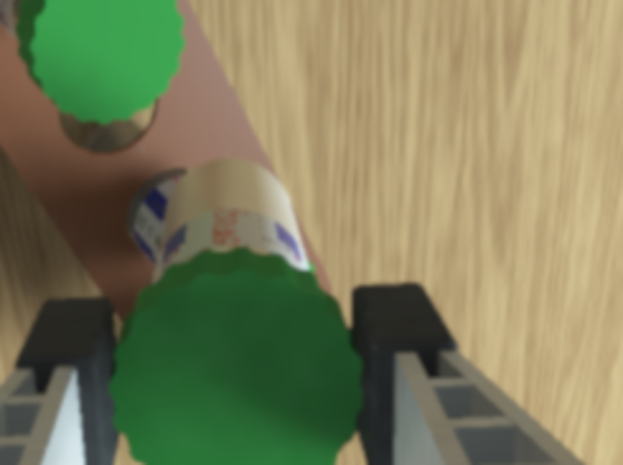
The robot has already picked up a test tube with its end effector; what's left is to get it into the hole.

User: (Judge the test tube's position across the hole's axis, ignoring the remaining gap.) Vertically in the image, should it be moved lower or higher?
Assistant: Lower

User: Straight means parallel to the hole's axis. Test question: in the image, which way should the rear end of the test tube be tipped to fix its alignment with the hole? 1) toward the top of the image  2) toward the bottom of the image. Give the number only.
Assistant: 2

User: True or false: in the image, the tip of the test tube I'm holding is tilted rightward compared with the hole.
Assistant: True
